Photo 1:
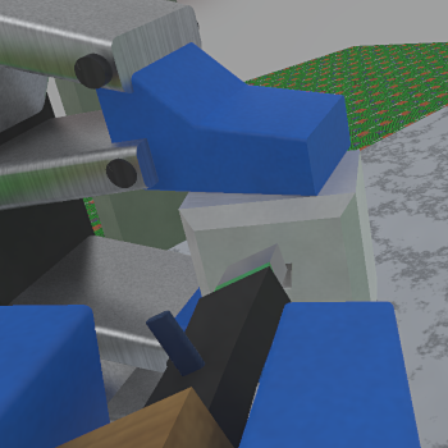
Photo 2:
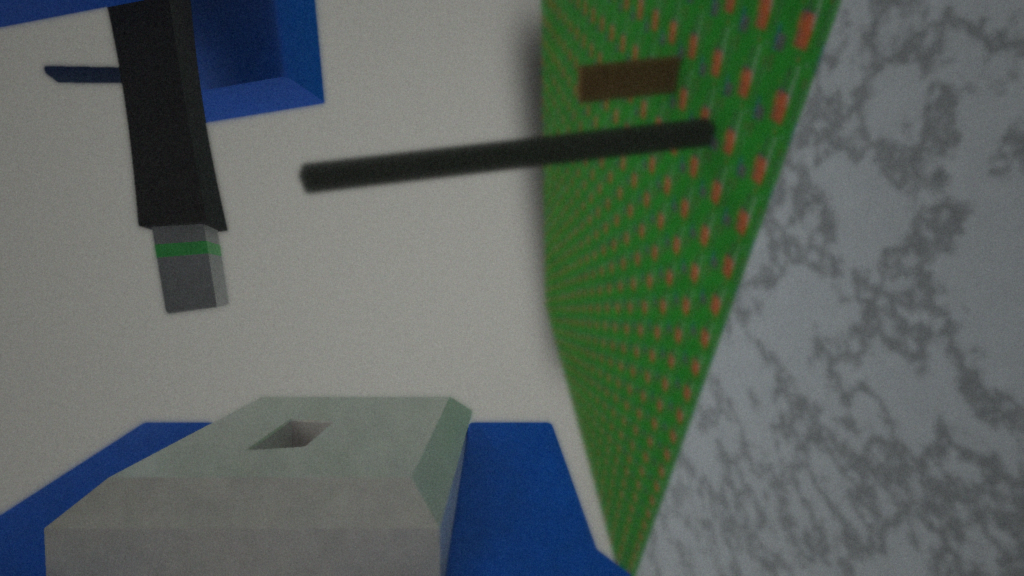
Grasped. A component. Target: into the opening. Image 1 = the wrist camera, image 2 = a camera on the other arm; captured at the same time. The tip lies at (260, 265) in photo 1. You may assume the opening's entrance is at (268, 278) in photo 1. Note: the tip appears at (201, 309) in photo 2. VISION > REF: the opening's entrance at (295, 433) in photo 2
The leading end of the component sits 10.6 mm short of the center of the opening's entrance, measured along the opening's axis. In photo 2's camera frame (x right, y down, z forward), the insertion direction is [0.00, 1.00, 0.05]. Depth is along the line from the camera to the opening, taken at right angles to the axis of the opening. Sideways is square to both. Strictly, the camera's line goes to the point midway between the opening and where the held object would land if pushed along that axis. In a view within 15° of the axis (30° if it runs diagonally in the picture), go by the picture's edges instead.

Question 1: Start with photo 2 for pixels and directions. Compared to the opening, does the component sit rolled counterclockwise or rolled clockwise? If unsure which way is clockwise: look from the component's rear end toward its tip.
Counterclockwise
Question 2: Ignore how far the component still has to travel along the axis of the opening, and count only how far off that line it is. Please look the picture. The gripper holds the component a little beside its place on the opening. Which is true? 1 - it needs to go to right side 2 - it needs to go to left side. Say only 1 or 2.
1
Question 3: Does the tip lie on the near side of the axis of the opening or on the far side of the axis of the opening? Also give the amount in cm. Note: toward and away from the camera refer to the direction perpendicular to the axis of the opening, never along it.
0.7 cm to the far side
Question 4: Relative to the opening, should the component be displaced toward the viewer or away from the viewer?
Toward the viewer
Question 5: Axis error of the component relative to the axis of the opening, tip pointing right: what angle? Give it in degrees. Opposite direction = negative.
+7
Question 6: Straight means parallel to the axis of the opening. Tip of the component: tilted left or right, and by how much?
Right by 7°
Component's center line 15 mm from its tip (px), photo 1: (225, 343)
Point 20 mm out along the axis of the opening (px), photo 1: (235, 390)
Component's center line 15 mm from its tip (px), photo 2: (174, 145)
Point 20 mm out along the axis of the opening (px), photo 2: (290, 202)
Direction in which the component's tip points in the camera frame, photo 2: [0.13, 0.99, 0.05]
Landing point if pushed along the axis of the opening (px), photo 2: (204, 422)
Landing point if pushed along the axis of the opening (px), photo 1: (275, 218)
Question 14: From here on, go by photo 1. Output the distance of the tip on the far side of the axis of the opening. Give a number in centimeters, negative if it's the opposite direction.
-1.0
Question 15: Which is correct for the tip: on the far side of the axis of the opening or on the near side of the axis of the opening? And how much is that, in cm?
1.0 cm to the near side
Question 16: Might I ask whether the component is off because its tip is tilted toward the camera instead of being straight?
No
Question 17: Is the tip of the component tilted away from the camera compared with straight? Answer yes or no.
yes
